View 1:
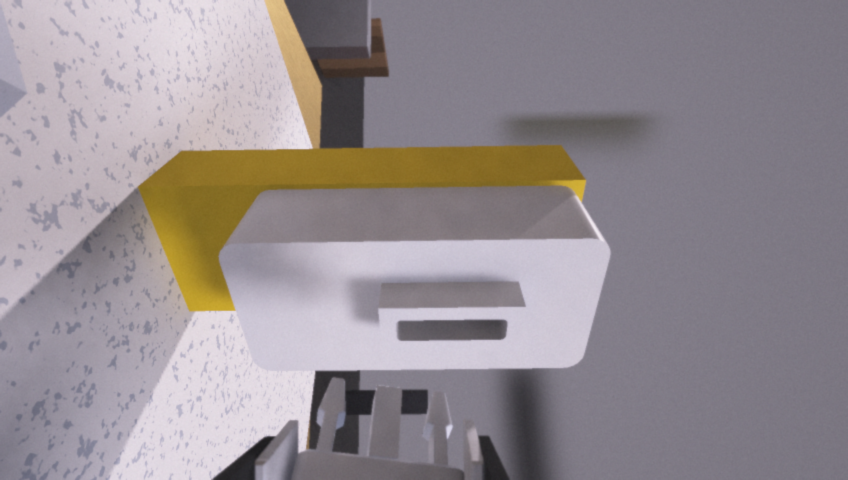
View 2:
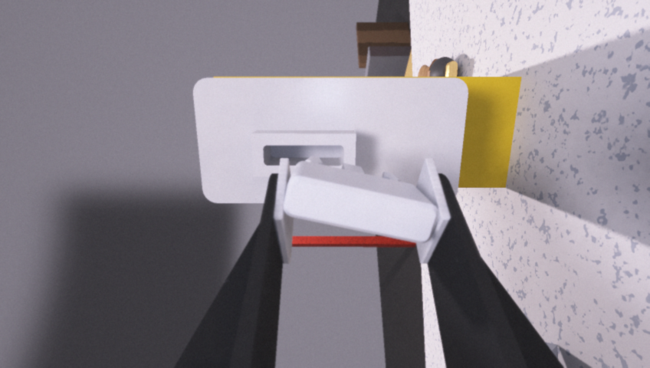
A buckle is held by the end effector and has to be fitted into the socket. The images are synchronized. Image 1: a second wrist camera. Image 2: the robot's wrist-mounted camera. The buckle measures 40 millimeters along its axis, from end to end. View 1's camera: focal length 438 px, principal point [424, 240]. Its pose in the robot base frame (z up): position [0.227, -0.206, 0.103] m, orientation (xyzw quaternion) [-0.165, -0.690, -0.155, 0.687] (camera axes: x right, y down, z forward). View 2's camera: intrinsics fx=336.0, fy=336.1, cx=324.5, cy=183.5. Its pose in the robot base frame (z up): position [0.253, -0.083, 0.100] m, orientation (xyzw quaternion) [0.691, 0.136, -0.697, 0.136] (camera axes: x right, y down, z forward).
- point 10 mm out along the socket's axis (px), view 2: [301, 160]
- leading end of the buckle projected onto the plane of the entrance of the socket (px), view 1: [393, 325]
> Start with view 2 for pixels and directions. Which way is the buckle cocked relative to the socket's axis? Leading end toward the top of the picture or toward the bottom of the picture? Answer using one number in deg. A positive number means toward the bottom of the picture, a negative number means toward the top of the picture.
1
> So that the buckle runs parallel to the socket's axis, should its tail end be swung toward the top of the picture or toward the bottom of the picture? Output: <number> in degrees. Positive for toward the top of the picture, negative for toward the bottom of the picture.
-1
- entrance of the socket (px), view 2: [303, 155]
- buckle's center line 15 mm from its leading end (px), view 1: [382, 450]
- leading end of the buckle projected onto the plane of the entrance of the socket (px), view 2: [345, 160]
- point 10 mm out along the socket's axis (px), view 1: [453, 356]
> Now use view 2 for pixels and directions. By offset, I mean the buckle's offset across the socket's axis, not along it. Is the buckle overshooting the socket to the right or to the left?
right
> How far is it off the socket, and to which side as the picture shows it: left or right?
17.4 mm to the right
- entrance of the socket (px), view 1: [451, 330]
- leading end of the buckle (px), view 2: [349, 174]
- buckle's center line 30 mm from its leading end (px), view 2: [357, 199]
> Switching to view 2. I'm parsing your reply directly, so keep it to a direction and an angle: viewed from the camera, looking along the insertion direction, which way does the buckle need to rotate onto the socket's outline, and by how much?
counterclockwise 12°
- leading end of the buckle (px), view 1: [387, 393]
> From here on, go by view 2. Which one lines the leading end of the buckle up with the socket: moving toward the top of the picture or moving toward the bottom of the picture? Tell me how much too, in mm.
up, 2.1 mm
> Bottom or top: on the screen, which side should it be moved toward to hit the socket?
top
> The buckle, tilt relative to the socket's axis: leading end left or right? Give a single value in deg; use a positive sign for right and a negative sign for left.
0
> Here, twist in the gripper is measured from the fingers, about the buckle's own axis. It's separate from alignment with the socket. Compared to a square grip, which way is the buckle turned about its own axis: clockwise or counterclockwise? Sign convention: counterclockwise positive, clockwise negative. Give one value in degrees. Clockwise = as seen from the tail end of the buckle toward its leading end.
-12
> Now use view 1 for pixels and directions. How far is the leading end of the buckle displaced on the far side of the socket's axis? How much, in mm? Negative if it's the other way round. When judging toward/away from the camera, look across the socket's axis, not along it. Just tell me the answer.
-1.8
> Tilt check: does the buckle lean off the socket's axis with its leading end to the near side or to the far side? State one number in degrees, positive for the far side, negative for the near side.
-1
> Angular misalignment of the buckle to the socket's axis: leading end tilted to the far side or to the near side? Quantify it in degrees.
near side, 1 degree
